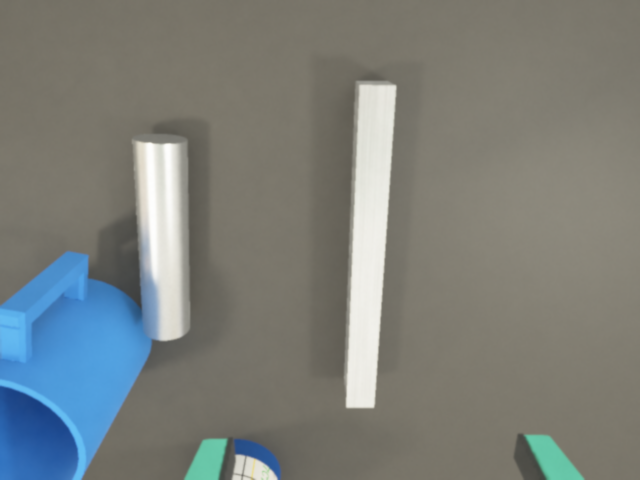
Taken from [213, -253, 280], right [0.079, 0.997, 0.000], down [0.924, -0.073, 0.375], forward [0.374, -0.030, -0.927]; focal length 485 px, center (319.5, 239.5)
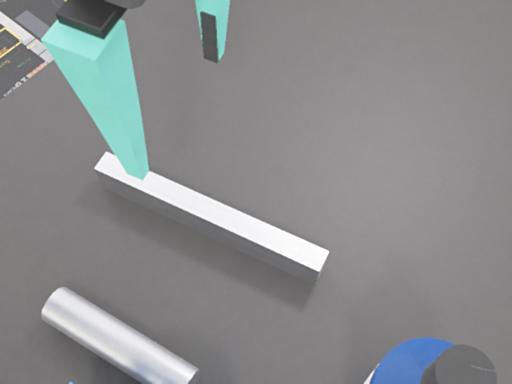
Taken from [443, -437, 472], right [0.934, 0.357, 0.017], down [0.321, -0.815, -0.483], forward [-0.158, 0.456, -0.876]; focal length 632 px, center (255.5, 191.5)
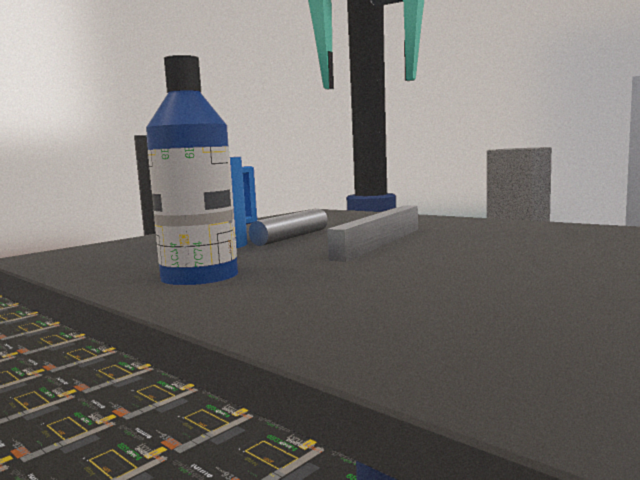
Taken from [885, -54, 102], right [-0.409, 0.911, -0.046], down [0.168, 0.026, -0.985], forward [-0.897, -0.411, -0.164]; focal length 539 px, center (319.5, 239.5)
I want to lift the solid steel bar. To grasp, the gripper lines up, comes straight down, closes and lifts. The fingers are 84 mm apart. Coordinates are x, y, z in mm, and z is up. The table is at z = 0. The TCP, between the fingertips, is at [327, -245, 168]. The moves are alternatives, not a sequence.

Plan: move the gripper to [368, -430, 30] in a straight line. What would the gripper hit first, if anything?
The mug

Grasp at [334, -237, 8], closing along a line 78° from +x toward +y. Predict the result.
It's held firmly, and lifts cleanly.

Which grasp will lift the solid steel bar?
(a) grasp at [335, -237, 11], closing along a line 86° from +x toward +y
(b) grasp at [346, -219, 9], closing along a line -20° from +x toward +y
(a)

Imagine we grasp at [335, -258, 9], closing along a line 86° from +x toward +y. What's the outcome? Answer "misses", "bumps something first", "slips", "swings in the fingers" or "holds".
holds

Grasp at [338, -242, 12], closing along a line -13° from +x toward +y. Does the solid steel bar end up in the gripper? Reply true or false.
false

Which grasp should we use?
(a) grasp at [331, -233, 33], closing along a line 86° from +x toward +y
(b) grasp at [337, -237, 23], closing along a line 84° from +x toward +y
(b)
